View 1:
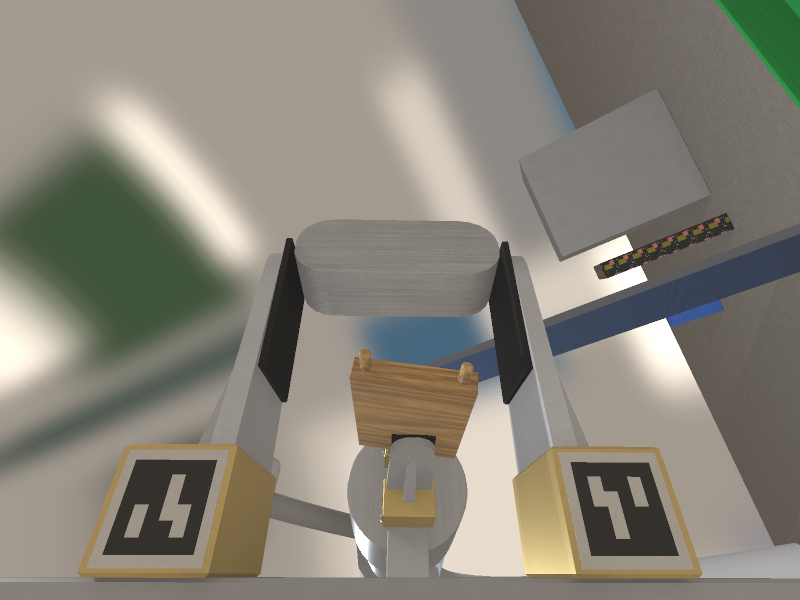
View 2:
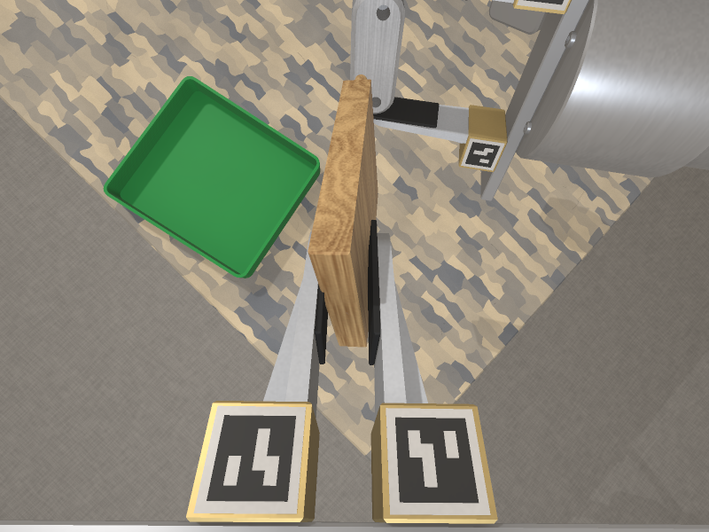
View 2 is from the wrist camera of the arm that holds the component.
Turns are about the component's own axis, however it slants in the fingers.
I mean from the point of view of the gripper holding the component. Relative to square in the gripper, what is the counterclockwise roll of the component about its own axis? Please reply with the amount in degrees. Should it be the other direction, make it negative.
7
